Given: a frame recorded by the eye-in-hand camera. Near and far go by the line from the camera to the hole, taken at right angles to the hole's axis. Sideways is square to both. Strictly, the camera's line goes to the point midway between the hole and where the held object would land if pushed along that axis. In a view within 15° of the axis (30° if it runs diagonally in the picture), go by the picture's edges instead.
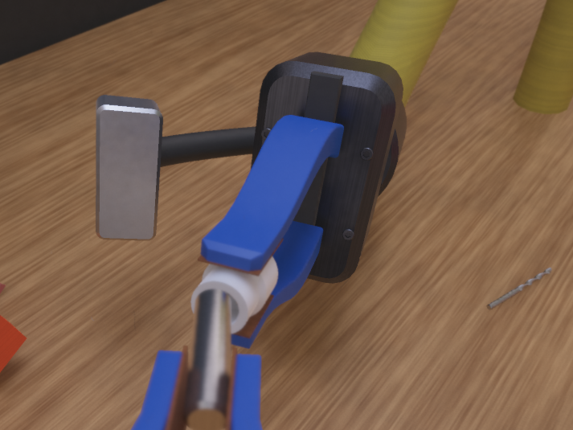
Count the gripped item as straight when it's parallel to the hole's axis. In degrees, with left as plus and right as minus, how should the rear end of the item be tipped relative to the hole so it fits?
+19°
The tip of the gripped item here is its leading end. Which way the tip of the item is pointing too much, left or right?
It points too much to the left.
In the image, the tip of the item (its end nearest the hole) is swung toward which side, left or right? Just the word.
left
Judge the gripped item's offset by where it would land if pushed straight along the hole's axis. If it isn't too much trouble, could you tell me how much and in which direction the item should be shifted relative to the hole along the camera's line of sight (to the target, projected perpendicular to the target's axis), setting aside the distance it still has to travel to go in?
4 mm away from the camera
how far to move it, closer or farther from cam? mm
farther, 4 mm
